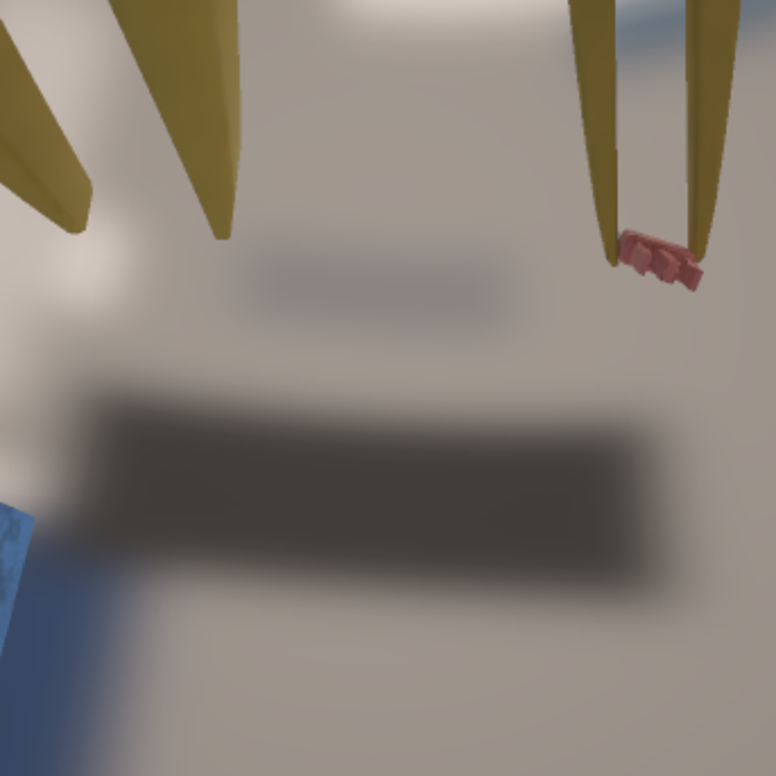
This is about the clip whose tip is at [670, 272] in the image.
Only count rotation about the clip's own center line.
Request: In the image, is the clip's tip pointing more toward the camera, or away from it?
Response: toward

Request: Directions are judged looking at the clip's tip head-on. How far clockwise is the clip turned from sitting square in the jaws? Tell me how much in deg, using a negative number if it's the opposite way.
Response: 21.1
